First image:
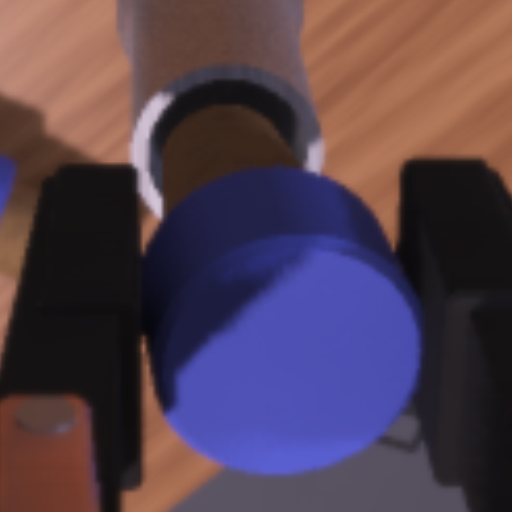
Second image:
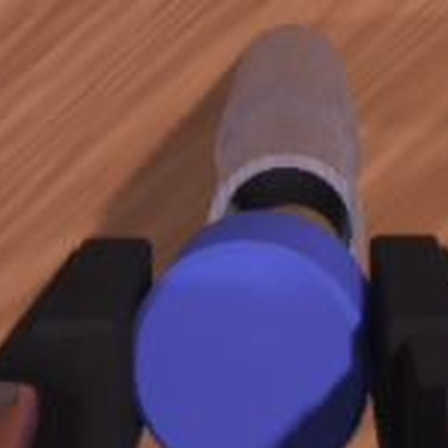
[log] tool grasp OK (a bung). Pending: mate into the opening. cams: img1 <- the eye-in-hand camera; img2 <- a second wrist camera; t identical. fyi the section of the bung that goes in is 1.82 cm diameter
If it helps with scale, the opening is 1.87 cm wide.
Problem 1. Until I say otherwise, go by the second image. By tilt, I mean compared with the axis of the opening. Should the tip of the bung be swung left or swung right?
It should be swung left.
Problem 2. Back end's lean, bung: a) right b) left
b
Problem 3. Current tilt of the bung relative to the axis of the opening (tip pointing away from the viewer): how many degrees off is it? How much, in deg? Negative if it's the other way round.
2
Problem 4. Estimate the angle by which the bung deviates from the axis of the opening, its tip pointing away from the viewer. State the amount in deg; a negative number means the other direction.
2
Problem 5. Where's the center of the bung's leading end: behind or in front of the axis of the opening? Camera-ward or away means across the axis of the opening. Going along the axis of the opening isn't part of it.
Behind
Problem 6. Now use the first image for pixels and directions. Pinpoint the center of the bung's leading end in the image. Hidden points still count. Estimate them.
(222,161)
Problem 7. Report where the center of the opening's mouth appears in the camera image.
(227,155)
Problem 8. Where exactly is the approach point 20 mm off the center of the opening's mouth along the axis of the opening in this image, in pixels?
(236,230)
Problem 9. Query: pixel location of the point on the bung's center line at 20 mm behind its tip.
(250,244)
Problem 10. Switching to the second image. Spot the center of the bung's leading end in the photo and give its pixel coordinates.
(291,255)
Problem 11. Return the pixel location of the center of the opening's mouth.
(285,232)
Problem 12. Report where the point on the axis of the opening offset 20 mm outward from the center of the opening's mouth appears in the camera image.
(284,278)
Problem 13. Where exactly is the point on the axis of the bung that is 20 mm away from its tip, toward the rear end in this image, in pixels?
(274,300)
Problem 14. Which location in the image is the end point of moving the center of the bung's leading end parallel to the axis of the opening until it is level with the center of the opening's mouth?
(291,243)
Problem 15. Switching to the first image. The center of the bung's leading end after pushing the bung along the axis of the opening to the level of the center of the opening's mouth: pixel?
(220,142)
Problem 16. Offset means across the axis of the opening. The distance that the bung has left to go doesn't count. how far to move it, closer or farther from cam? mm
farther, 1.7 mm
